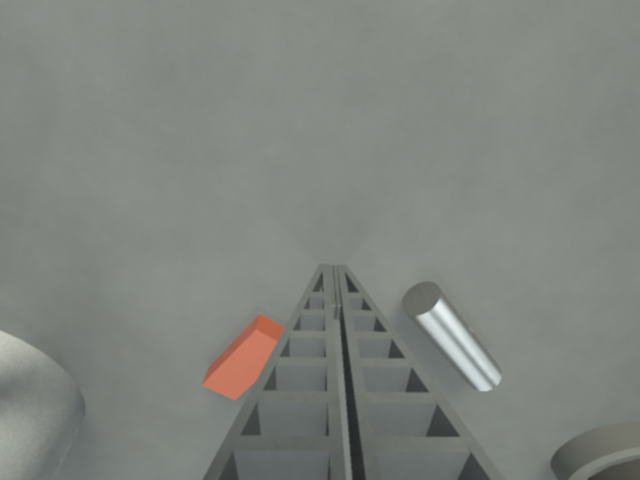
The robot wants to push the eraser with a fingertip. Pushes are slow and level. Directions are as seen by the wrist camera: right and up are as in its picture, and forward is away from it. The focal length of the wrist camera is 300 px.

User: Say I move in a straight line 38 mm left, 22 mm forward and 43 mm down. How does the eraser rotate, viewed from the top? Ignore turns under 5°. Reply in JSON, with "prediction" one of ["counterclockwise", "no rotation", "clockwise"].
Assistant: {"prediction": "no rotation"}
